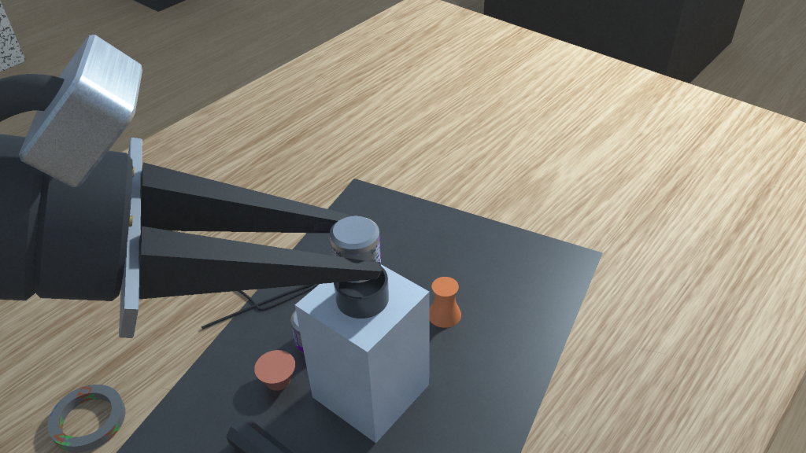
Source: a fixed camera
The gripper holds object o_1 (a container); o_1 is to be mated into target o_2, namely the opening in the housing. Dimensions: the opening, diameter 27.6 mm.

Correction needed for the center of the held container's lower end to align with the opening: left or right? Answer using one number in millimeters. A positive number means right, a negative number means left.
1.4
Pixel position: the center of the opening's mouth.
(360, 279)
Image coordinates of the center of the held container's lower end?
(357, 268)
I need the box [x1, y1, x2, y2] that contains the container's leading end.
[337, 254, 377, 282]
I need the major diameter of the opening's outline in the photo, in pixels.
49 px
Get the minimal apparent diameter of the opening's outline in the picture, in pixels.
35 px
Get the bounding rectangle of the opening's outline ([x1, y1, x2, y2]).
[336, 261, 385, 297]
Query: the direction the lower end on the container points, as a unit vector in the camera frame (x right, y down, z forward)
[0.01, 0.76, 0.66]
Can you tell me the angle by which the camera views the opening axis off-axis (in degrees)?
44 degrees
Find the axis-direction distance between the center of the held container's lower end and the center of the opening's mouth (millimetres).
9.0 mm
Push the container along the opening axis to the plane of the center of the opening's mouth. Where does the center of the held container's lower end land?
(358, 279)
